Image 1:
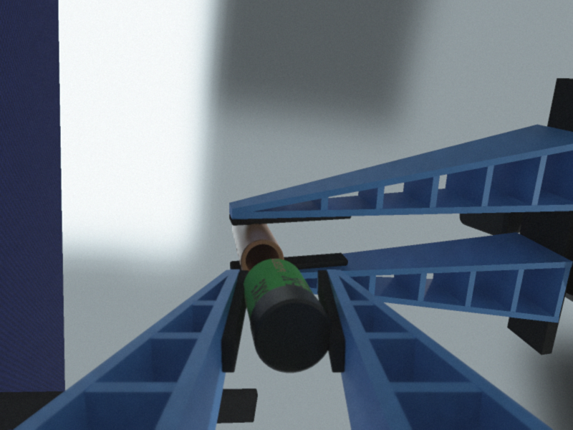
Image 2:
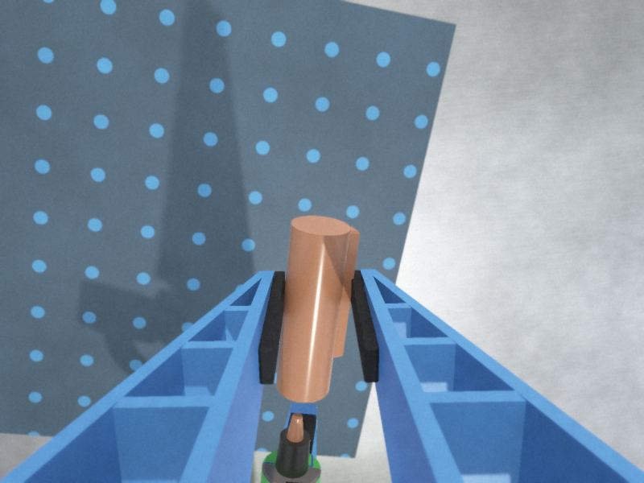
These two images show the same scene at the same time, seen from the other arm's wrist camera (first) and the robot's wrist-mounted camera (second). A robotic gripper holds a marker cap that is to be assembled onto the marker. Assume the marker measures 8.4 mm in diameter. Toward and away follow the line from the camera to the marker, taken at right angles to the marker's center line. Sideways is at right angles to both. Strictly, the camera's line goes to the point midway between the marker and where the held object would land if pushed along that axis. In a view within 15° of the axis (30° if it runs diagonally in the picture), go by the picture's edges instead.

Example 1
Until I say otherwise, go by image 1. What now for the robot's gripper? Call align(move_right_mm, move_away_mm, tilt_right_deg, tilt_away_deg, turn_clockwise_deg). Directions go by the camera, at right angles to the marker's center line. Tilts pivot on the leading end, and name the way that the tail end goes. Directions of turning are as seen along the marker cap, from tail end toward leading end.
align(0.0, -0.4, 0, 0, 0)
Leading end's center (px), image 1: (262,260)
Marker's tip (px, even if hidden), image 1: (265,268)
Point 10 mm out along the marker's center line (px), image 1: (261,257)
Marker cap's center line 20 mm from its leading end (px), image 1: (255,242)
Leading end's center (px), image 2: (302,387)
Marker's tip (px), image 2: (297,416)
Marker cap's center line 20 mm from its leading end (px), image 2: (310,312)
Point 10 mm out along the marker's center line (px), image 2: (301,381)
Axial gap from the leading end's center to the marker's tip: 9 mm
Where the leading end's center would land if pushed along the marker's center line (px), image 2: (299,416)
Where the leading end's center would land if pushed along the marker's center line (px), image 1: (266,269)
